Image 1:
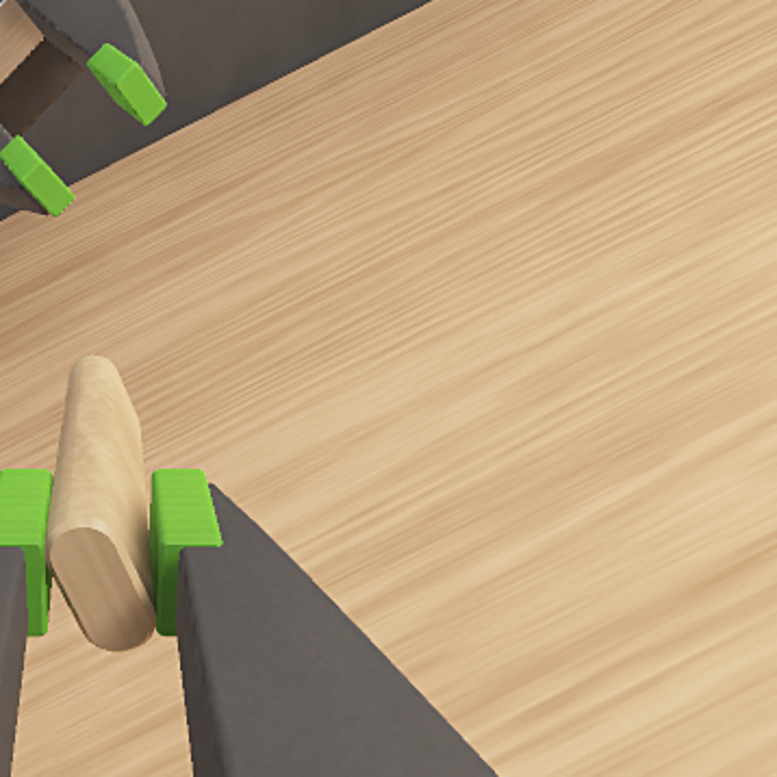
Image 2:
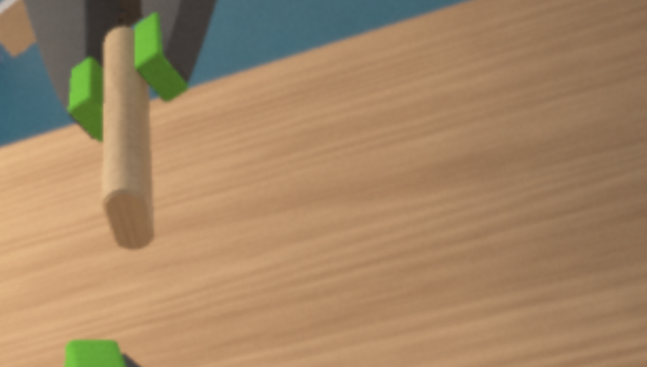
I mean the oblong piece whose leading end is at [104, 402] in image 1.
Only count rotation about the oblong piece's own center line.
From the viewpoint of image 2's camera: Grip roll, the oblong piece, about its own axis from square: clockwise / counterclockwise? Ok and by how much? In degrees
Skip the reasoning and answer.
23 degrees clockwise
